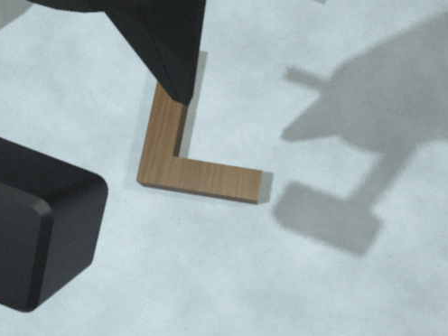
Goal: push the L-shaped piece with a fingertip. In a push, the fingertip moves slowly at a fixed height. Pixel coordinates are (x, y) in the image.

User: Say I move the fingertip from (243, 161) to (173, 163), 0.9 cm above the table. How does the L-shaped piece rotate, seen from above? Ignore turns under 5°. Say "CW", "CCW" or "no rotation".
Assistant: CW
